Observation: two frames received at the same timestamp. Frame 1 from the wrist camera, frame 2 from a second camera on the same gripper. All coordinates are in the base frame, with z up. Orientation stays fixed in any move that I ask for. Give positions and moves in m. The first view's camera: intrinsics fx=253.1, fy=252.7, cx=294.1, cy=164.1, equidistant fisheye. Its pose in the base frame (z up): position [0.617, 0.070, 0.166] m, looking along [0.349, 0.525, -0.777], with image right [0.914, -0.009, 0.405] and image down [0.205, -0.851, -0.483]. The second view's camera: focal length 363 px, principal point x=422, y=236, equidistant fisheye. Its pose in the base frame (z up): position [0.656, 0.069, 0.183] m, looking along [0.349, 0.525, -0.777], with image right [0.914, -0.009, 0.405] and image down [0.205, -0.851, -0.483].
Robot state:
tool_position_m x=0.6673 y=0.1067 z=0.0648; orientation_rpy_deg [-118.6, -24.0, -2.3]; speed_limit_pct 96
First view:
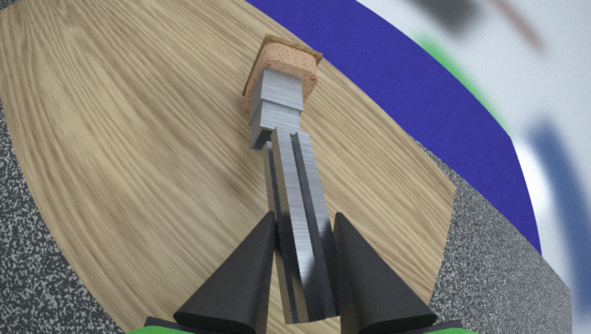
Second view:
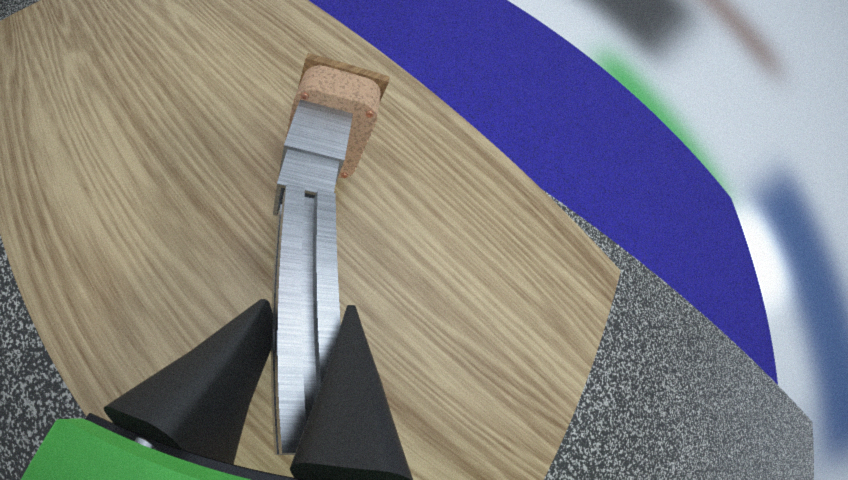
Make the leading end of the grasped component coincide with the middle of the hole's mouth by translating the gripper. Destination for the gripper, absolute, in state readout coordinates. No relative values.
x=0.6659 y=0.1168 z=0.0480

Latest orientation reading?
[-118.6, -24.0, -2.3]
